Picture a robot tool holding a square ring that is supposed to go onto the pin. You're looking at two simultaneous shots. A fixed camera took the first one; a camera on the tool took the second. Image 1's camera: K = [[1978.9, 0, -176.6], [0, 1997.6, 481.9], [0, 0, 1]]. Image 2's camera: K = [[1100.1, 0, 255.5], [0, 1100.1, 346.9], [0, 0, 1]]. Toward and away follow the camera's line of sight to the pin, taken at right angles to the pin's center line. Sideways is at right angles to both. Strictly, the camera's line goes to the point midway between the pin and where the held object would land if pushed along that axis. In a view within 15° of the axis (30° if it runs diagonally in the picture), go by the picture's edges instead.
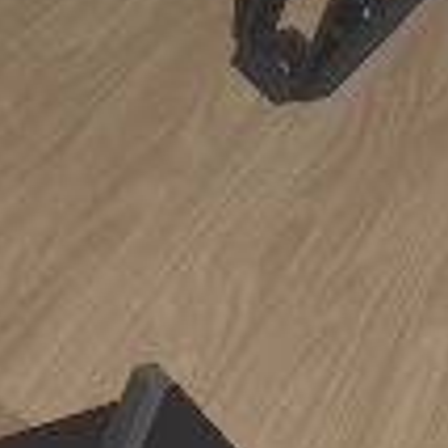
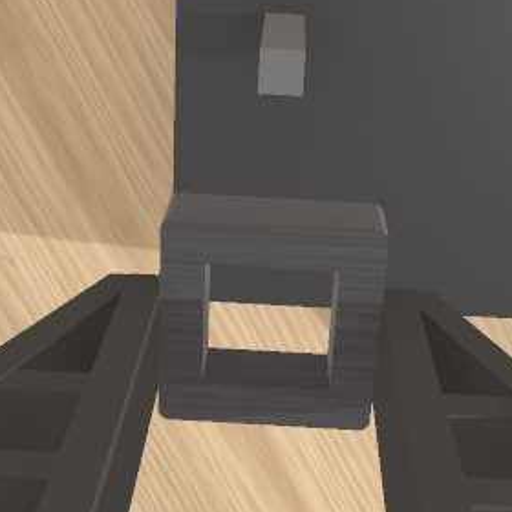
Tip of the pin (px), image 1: [152, 372]
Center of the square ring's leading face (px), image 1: [279, 78]
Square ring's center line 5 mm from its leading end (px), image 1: [287, 59]
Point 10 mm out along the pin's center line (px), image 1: [164, 343]
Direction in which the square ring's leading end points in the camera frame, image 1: [-0.19, 0.68, 0.71]
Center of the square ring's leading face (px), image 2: [270, 295]
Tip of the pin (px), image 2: [281, 72]
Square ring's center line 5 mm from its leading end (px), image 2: [269, 321]
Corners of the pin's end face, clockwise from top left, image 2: [260, 48], [305, 50], [302, 96], [257, 93]
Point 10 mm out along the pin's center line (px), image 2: [280, 86]
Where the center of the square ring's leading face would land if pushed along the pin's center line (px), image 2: [283, 67]
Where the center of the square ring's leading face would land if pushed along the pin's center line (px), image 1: [155, 372]
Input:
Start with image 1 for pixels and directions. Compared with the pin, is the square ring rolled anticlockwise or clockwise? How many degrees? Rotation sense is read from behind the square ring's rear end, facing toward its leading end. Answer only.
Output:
0°
